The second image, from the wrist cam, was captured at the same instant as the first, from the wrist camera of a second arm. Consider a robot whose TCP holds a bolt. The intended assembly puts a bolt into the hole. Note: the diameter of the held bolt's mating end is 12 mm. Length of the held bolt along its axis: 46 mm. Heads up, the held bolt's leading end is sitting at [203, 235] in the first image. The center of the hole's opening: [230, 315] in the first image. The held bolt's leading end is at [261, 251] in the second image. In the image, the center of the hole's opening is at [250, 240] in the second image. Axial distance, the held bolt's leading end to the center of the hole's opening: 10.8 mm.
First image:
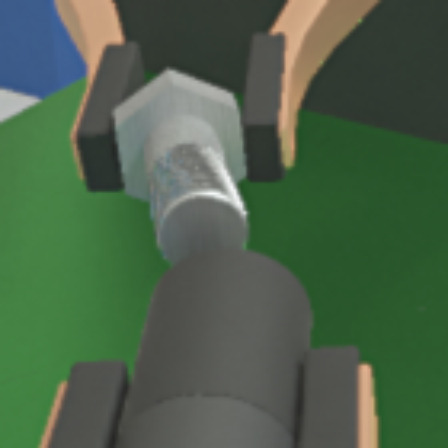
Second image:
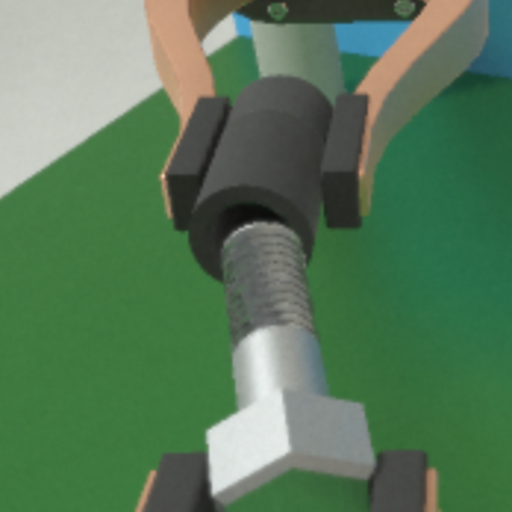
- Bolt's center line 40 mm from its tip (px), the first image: [179, 142]
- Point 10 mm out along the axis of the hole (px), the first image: [237, 268]
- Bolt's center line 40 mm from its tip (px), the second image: [294, 475]
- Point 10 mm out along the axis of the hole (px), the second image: [240, 276]
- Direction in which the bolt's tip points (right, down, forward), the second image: [-0.20, -0.66, 0.72]
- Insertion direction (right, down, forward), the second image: [0.03, -0.54, 0.84]
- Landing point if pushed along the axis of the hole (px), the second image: [272, 213]
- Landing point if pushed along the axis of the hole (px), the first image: [193, 284]

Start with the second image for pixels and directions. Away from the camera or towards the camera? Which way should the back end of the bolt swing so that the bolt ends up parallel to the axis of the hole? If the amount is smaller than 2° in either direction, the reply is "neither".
Towards

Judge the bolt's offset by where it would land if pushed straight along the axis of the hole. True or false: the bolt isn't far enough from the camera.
True

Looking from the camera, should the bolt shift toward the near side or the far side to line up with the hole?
Far side

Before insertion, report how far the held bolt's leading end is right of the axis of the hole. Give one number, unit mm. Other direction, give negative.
+2

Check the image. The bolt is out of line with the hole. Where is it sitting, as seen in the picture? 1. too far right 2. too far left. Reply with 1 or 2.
1

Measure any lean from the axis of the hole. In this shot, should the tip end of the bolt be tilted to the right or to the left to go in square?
It should be tilted to the right.

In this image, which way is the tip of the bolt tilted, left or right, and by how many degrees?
Left, 16 degrees
